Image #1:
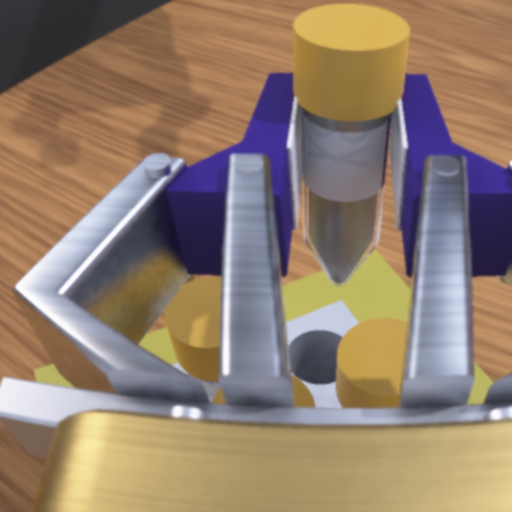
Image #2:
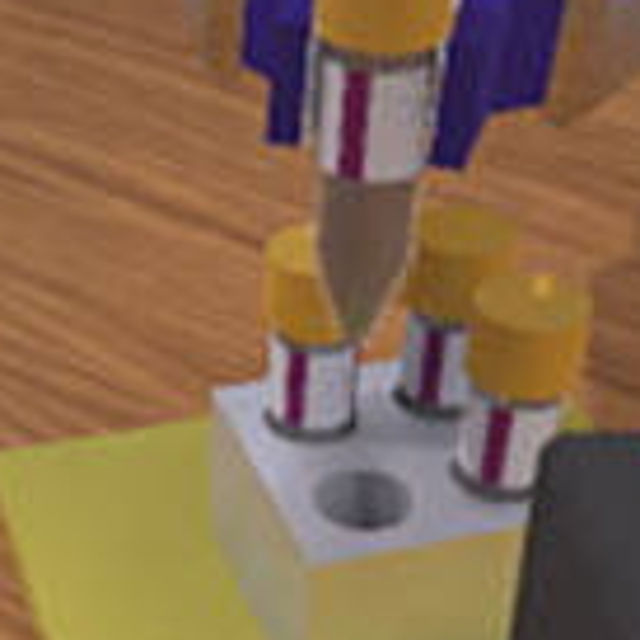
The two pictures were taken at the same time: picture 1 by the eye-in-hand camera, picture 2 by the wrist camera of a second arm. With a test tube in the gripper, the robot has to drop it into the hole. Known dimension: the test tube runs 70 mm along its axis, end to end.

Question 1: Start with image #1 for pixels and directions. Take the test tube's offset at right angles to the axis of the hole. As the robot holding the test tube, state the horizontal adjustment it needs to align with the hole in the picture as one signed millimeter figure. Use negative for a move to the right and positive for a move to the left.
+4.7 mm
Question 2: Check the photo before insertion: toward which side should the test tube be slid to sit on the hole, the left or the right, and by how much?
The left, 4.7 mm
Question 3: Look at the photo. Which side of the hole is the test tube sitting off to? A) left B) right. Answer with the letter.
B
